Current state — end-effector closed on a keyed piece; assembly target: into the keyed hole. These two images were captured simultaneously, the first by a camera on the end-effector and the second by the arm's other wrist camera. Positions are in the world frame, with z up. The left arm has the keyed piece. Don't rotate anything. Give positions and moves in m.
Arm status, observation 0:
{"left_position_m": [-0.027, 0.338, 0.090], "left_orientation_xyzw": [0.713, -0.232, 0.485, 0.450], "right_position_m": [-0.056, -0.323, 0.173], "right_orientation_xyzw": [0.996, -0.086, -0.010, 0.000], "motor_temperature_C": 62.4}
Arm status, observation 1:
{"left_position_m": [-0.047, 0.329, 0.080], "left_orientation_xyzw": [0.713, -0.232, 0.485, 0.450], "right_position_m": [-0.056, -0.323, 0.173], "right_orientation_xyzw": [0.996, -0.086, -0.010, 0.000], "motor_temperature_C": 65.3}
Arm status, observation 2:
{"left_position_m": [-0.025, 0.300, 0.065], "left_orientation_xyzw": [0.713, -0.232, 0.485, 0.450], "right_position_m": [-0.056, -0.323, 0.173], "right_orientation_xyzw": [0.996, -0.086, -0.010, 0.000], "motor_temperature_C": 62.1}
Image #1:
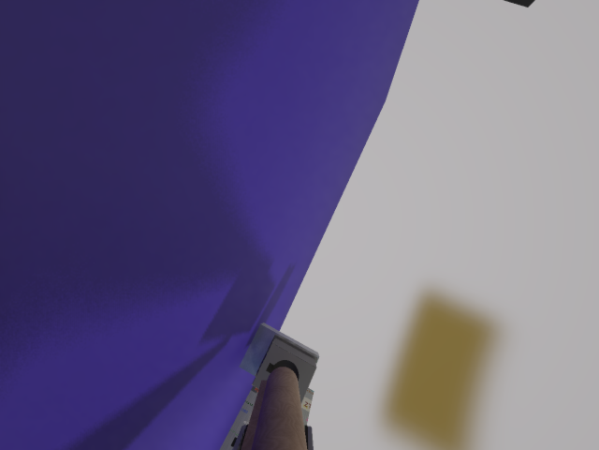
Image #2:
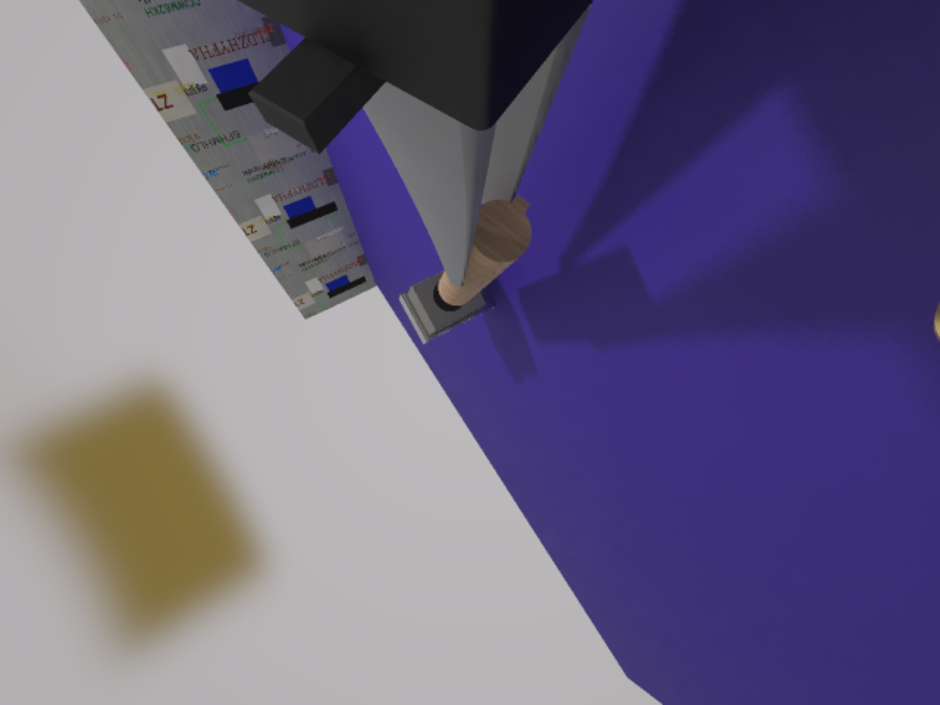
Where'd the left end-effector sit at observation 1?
[-0.047, 0.329, 0.080]
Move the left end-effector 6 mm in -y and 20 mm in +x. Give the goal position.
[-0.005, 0.294, 0.065]
